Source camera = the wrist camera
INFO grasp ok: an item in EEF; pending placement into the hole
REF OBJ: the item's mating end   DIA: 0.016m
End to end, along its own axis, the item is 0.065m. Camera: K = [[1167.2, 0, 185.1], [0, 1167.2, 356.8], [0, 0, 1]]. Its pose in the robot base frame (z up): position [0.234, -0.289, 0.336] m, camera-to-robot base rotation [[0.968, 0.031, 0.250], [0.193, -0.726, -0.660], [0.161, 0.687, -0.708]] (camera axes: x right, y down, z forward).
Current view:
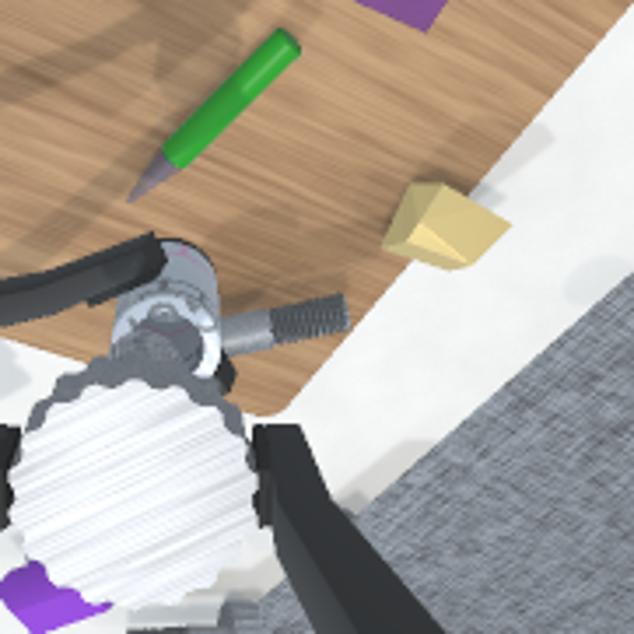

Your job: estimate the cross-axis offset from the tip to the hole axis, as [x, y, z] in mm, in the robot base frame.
[4.3, 0.1, 1.0]

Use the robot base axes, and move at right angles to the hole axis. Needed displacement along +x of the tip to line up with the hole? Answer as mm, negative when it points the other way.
4.3

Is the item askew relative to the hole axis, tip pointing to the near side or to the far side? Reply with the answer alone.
far side

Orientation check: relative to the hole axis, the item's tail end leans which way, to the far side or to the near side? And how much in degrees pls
near side, 6°

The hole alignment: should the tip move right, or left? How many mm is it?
right, 4.4 mm

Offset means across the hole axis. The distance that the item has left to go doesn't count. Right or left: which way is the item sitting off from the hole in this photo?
left

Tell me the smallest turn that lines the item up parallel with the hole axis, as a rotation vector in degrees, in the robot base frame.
[6, 0, 1]

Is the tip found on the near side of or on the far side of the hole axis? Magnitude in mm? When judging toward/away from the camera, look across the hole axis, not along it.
near side, 0.5 mm

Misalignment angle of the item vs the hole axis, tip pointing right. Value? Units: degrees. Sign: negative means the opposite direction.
0

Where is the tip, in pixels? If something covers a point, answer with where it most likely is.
(143, 365)

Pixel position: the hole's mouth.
(165, 348)

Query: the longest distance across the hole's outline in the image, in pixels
78 px

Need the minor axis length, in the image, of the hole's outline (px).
71 px

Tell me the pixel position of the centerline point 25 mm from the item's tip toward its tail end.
(140, 408)

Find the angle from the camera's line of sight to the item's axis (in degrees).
18°

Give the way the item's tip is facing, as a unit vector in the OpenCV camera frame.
[-0.01, -0.30, 0.95]

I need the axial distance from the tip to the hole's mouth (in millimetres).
11.0 mm

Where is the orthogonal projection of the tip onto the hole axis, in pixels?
(164, 369)

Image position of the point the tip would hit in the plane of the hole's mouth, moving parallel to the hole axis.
(145, 344)
